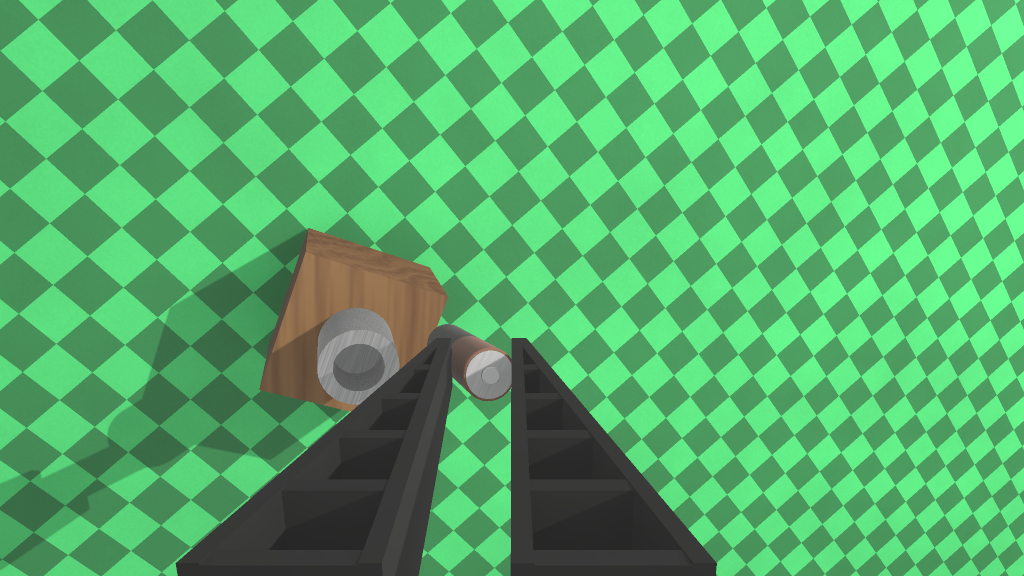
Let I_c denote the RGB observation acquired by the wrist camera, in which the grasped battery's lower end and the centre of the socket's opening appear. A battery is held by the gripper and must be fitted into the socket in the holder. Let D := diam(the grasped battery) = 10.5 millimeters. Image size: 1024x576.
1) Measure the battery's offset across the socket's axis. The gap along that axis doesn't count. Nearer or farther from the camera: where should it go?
farther

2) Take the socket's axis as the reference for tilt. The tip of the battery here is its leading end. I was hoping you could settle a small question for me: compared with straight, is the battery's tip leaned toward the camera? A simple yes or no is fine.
No

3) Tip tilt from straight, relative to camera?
12° away from the camera.

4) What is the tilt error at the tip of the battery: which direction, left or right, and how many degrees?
Left, 4°

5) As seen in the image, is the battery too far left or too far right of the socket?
Too far right
